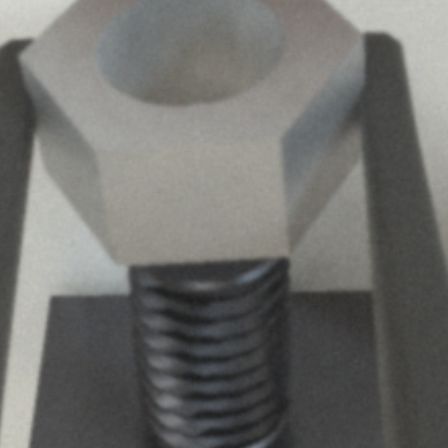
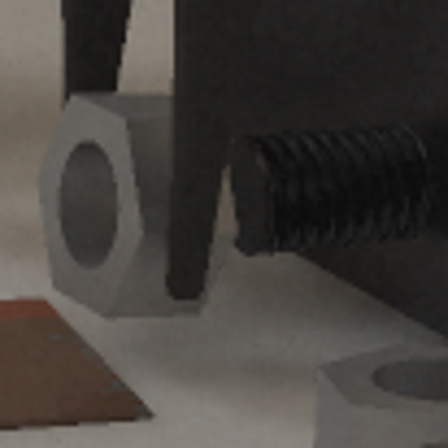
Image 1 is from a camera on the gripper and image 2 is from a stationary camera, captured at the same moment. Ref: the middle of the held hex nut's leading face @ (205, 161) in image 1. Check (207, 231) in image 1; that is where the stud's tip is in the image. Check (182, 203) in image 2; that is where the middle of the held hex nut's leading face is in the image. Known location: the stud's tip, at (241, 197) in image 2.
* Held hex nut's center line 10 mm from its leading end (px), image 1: (196, 94)
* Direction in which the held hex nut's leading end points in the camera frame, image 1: [0.07, 0.74, 0.67]
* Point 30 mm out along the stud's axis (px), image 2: (70, 214)
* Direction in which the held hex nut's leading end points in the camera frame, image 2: [0.88, -0.02, 0.47]
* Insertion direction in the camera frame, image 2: [0.91, -0.09, 0.40]
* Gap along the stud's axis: 10 mm
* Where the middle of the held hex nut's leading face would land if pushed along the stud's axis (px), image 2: (241, 197)
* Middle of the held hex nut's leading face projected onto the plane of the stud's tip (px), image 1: (208, 231)
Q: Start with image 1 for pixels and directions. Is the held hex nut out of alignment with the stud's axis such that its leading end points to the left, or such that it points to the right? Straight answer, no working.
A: Right
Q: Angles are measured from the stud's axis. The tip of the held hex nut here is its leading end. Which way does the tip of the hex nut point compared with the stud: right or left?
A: Right
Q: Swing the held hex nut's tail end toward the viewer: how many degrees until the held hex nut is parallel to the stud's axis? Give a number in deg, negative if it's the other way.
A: -5
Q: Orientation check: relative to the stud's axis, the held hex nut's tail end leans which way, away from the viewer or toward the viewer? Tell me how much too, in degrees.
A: Toward, 5°
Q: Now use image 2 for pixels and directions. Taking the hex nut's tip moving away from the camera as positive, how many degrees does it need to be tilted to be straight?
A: -4°
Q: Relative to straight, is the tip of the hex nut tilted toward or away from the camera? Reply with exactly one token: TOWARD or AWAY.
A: AWAY
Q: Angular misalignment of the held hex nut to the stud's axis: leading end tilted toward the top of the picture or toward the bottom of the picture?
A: Down
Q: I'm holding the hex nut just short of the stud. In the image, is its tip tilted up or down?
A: Down
